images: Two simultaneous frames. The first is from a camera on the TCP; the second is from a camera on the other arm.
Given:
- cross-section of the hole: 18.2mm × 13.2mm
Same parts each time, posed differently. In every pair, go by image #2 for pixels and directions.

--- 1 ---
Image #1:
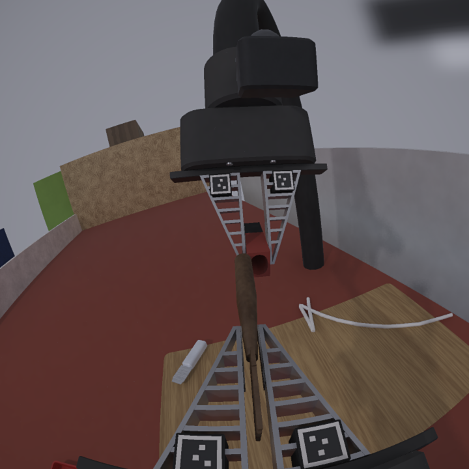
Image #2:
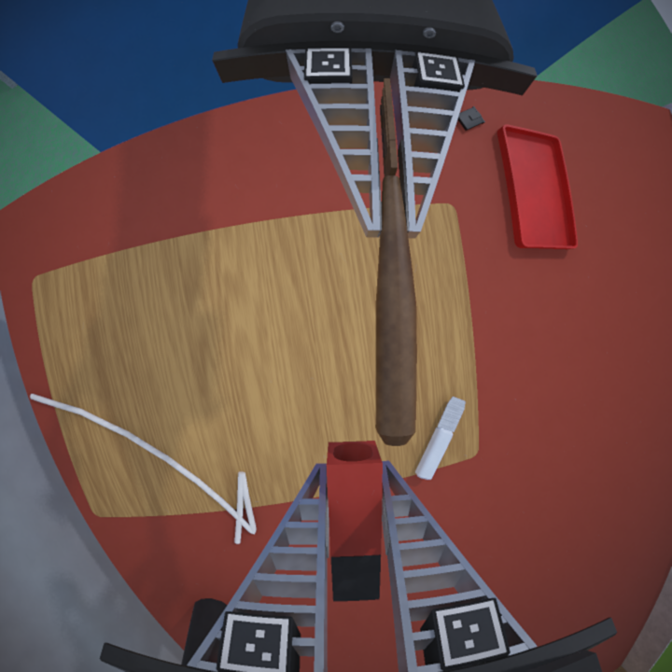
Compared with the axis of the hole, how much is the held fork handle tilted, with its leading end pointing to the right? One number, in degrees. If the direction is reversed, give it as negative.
-1
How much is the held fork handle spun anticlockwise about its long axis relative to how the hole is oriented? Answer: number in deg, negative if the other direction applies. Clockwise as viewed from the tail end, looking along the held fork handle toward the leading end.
-1
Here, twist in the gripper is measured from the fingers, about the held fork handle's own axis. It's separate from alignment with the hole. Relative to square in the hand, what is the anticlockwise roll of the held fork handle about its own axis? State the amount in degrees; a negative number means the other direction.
-1
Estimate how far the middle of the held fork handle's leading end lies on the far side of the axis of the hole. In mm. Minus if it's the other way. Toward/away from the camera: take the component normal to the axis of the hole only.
-7.8
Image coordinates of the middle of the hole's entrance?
x=352, y=451

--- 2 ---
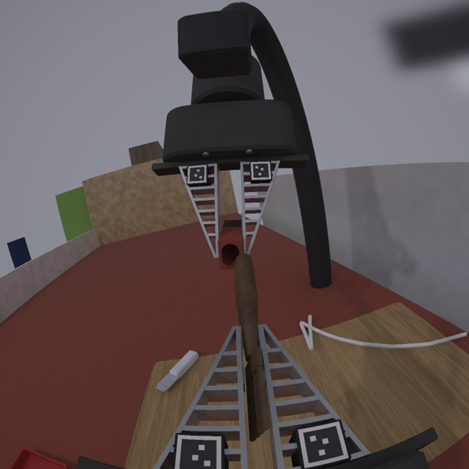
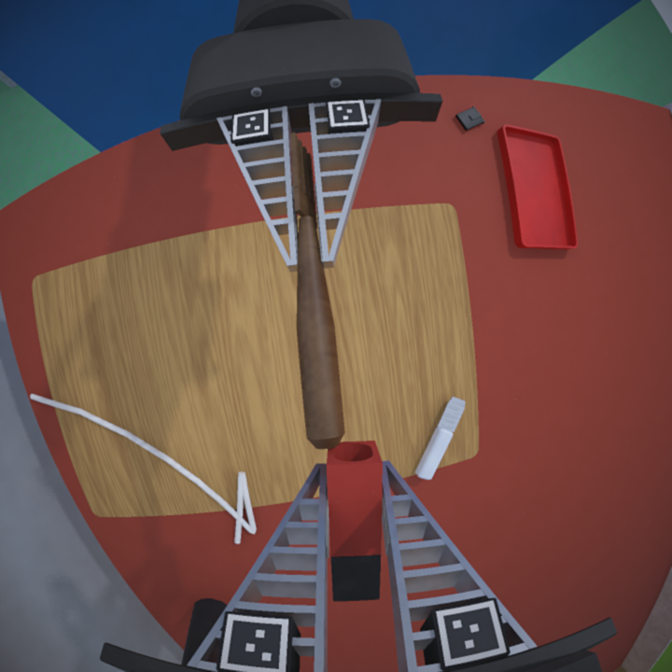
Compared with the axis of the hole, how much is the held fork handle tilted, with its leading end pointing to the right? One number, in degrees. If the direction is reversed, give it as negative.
4
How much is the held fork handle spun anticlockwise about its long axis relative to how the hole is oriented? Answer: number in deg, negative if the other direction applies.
-17
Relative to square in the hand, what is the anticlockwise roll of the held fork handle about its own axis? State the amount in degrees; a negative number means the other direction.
-17
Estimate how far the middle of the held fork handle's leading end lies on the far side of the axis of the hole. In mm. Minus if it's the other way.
3.7
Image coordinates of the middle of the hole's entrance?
x=352, y=451

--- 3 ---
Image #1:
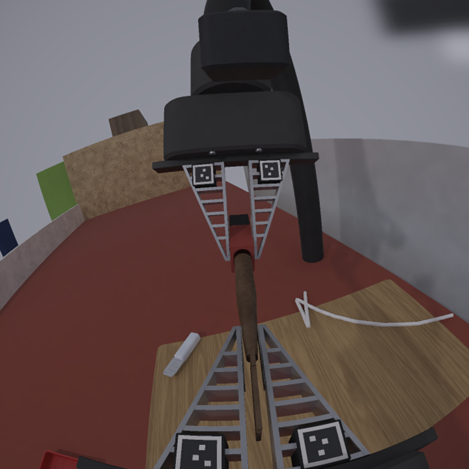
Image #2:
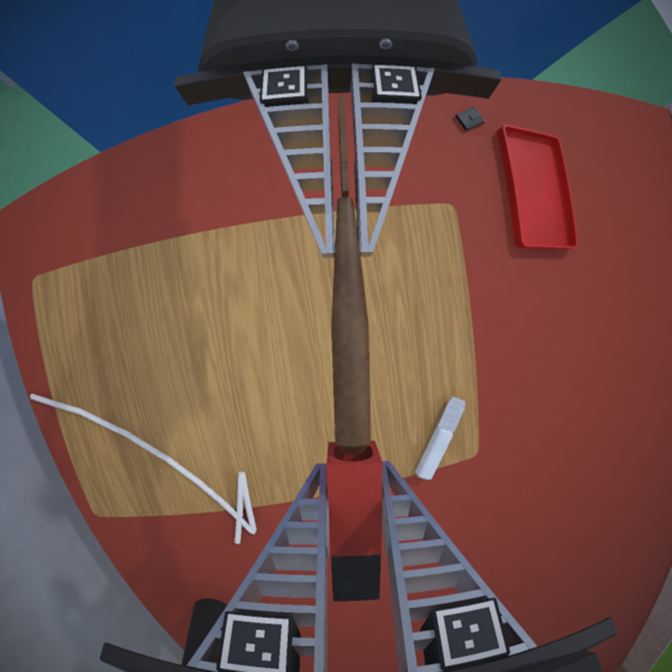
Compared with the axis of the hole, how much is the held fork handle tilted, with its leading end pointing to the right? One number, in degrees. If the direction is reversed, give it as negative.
0
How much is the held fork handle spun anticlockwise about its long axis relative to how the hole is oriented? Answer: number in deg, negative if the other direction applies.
0
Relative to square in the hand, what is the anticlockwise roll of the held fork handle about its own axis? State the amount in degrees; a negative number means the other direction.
0
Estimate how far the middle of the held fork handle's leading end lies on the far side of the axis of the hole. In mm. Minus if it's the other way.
0.0
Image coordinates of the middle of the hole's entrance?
x=352, y=451
